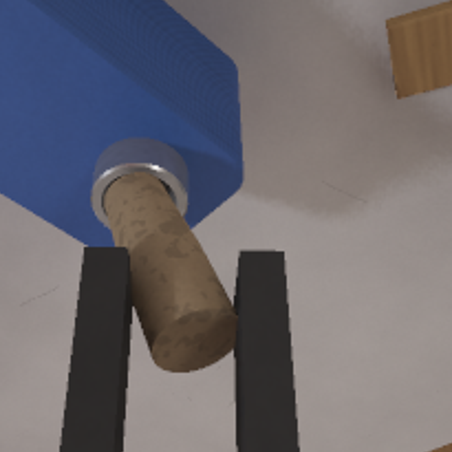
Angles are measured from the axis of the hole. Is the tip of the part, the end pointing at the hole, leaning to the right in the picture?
No

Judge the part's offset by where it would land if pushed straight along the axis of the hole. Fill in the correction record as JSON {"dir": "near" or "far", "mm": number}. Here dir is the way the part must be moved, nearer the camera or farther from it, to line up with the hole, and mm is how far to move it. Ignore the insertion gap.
{"dir": "far", "mm": 5.9}

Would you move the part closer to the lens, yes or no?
No

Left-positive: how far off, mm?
0.9 mm
